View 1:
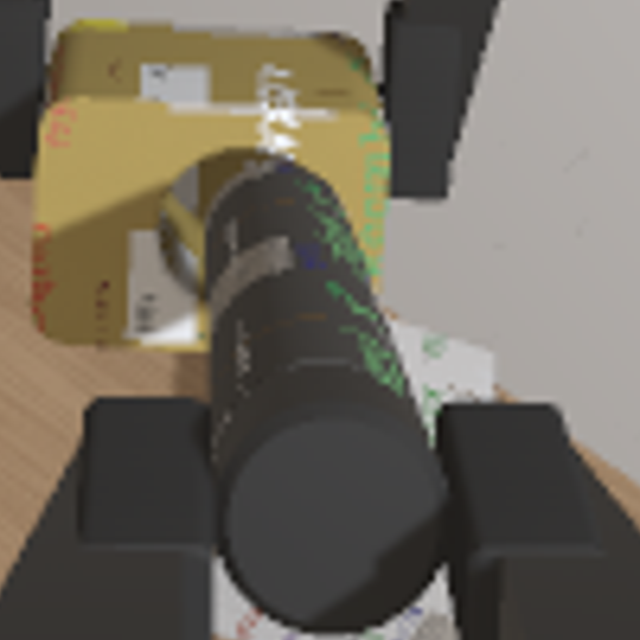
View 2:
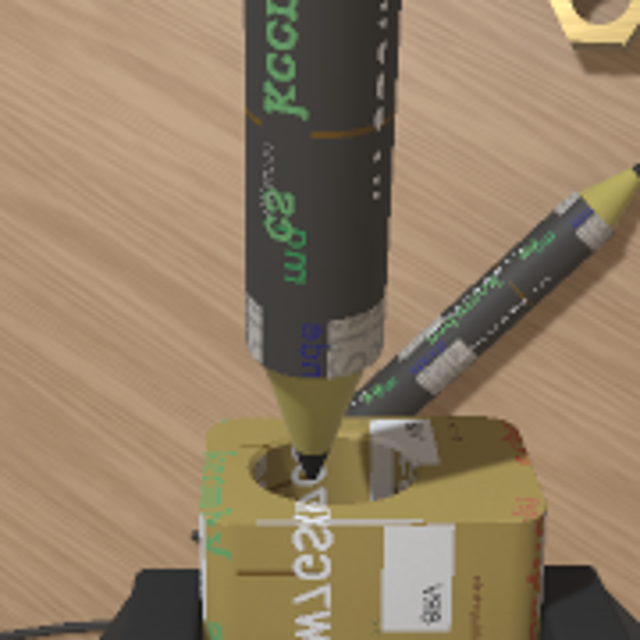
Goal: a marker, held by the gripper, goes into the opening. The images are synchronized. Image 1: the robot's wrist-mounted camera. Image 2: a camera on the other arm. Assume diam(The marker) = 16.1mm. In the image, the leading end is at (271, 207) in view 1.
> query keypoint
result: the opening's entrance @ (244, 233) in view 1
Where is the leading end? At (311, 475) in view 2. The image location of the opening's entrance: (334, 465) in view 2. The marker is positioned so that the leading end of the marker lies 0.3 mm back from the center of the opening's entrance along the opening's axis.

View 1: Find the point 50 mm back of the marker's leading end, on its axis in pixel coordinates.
(286, 284)
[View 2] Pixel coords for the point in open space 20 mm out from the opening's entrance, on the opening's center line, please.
(335, 316)
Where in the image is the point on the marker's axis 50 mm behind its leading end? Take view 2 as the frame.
(320, 97)
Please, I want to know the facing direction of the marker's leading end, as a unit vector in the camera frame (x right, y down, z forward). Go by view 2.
[-0.02, 0.85, 0.52]
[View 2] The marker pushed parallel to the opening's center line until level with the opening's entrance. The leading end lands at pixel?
(311, 478)
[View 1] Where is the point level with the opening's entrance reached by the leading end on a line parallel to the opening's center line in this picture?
(271, 206)
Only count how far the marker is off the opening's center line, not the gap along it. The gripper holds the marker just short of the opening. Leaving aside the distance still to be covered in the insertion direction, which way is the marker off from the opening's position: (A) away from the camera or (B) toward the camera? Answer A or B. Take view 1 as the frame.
B
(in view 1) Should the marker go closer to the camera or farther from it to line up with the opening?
Farther
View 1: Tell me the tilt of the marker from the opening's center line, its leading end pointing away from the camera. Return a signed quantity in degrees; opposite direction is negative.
11
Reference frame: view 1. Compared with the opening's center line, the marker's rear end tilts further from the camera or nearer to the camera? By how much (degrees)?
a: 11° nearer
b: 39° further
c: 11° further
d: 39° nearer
a
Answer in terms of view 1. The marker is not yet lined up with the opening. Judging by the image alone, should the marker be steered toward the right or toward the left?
Toward the left
